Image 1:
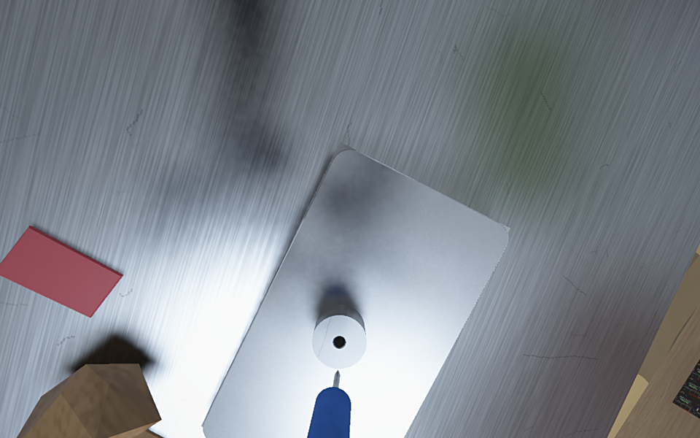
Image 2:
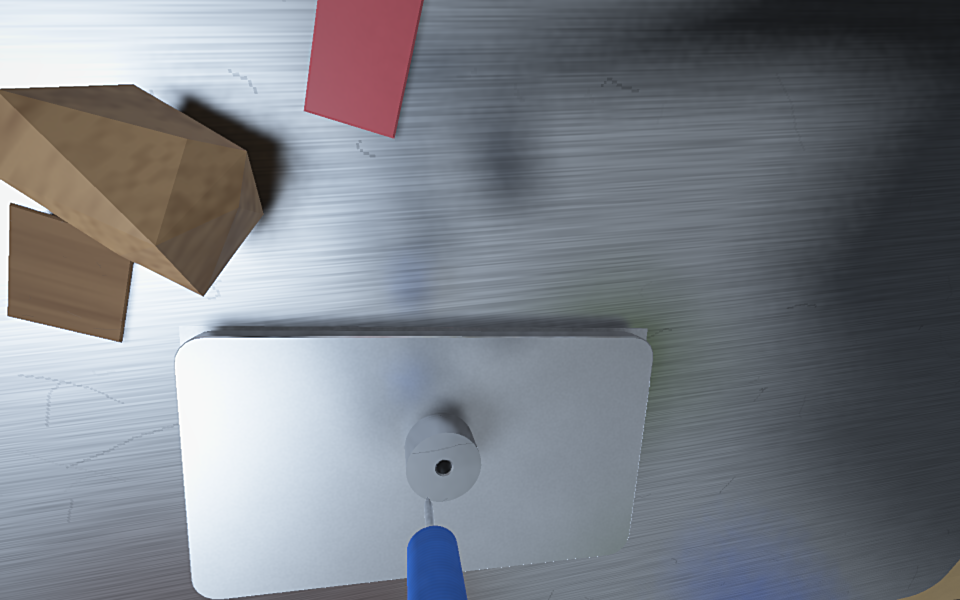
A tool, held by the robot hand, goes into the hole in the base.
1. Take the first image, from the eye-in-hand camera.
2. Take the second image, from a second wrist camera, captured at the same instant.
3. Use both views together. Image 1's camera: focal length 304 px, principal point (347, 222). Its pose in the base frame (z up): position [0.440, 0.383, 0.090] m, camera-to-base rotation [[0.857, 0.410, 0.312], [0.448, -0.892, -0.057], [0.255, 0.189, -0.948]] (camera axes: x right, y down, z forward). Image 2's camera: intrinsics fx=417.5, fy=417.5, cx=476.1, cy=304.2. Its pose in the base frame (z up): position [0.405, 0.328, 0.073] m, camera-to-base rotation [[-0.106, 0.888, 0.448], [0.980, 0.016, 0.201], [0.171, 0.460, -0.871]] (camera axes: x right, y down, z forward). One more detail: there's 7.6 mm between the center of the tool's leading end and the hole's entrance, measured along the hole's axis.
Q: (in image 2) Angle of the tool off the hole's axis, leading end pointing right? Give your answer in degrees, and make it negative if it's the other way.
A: 1
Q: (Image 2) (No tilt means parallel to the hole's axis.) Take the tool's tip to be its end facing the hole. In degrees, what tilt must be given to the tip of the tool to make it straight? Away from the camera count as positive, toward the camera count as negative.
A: -3°
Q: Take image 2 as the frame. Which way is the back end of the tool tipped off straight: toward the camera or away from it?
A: The back end is tipped toward the camera.
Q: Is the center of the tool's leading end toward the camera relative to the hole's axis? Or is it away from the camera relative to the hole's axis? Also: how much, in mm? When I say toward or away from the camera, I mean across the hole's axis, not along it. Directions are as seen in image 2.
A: away, 1 mm
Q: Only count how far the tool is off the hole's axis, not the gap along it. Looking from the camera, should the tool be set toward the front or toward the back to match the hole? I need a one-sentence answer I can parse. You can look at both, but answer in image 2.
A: It should be set toward the front.
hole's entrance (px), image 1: (339, 342)
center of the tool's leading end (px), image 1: (338, 369)
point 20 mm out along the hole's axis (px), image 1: (337, 377)
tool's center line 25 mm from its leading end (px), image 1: (329, 432)
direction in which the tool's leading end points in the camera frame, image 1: [0.05, -0.07, 1.00]
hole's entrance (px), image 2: (444, 467)
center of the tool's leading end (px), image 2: (427, 497)
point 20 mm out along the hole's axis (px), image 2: (456, 527)
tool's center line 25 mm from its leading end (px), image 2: (436, 591)
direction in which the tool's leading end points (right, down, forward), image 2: [-0.17, -0.15, 0.97]
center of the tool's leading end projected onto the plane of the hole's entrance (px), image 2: (424, 477)
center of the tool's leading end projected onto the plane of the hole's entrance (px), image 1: (338, 357)
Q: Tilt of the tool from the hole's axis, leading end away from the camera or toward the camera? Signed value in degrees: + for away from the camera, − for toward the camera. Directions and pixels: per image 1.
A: 0
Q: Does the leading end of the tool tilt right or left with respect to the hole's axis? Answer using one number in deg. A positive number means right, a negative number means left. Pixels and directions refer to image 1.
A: 3
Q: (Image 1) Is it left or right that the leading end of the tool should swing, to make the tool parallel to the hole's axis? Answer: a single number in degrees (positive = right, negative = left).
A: -3
